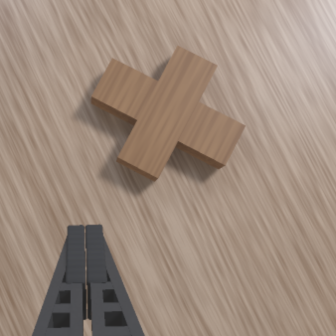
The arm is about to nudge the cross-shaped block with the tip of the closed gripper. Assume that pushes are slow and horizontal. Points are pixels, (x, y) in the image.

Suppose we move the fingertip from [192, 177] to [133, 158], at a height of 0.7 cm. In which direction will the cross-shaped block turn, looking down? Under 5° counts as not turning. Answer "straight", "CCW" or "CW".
CW
